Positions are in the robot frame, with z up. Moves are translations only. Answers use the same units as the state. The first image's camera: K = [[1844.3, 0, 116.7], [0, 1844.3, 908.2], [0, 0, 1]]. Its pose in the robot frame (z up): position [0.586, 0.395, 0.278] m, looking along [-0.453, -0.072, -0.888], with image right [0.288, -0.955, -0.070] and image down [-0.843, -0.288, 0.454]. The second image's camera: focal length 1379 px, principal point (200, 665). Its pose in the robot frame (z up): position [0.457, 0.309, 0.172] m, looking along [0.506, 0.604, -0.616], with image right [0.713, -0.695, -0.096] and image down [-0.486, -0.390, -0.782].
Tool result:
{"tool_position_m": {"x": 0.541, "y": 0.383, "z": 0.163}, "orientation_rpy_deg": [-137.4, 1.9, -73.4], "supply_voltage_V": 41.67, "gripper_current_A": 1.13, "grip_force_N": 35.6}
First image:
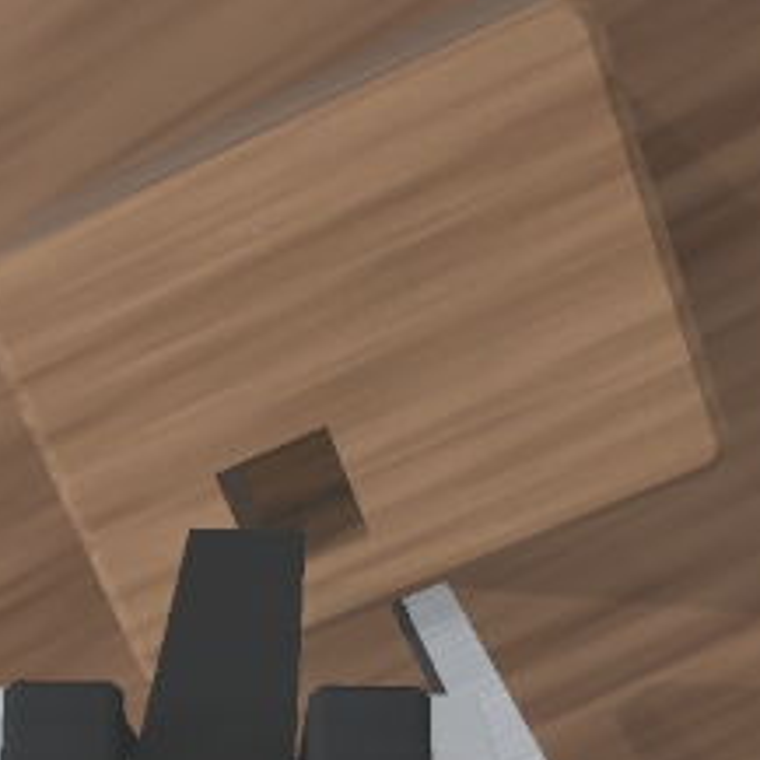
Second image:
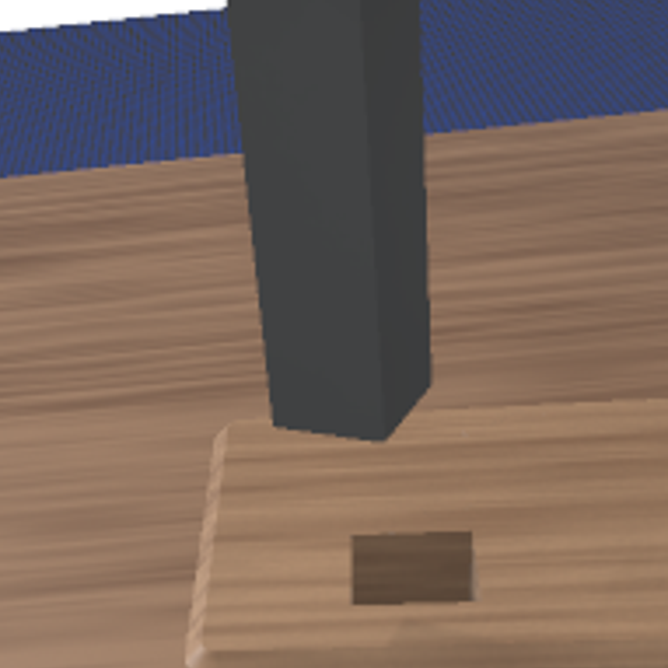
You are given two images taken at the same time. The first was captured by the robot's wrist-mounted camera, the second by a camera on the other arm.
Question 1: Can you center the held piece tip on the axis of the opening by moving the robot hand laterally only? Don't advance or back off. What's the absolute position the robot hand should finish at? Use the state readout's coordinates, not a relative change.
{"x": 0.545, "y": 0.380, "z": 0.163}
